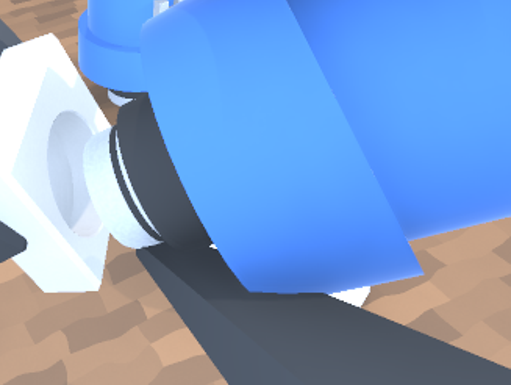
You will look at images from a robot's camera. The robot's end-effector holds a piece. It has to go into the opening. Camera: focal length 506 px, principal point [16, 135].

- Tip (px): [115, 191]
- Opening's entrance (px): [81, 172]
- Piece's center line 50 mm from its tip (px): [373, 92]
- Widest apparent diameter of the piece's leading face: 117 px
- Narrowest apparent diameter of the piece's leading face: 46 px
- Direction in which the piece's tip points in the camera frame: [-0.77, 0.39, 0.51]
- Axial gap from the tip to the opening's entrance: 10.2 mm
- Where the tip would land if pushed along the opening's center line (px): [74, 197]
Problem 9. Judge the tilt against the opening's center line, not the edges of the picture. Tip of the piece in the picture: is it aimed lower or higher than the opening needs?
lower
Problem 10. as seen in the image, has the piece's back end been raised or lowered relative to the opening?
it's been raised.
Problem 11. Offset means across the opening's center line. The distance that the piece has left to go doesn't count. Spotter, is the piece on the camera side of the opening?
Yes
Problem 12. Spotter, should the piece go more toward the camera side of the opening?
No
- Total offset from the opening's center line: 7.7 mm
